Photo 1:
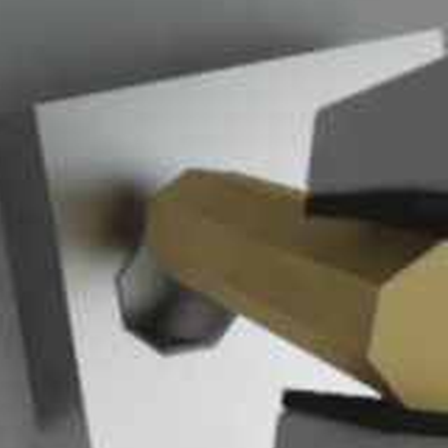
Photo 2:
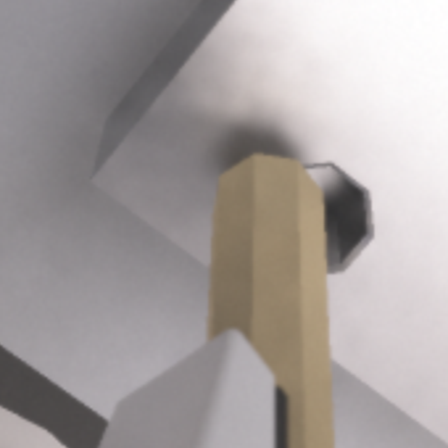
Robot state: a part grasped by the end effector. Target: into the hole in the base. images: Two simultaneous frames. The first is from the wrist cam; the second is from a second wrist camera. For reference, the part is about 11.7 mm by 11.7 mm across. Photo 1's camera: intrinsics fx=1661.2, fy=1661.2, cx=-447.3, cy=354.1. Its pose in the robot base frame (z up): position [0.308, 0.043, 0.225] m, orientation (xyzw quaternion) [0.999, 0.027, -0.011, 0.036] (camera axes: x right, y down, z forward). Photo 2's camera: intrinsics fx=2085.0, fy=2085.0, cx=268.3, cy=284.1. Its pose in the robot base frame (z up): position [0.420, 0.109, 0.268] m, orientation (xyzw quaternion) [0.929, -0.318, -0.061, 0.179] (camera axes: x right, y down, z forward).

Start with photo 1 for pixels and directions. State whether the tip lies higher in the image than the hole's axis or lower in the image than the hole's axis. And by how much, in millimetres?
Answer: higher, 7.4 mm

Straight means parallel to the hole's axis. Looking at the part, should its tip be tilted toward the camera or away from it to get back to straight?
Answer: toward

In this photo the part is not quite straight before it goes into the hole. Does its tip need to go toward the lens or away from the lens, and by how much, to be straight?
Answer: Toward the lens, 5°

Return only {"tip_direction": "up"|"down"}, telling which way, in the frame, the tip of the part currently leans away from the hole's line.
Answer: {"tip_direction": "up"}

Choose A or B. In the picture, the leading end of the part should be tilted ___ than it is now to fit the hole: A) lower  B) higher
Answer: A

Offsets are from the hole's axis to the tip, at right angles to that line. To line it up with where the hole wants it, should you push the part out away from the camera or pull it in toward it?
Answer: Push out

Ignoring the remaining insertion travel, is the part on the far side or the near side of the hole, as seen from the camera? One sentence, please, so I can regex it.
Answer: It is on the near side.
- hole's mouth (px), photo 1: (180, 292)
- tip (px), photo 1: (203, 224)
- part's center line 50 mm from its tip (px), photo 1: (373, 294)
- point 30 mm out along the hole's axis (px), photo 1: (293, 303)
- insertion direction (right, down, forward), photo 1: [0.02, -0.07, 1.00]
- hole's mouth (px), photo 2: (313, 220)
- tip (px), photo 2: (267, 202)
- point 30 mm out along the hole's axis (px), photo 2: (319, 319)
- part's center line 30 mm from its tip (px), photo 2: (267, 344)
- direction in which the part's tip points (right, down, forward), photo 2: [0.00, -0.51, 0.86]
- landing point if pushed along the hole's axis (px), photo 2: (267, 178)
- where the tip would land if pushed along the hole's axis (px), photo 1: (175, 225)
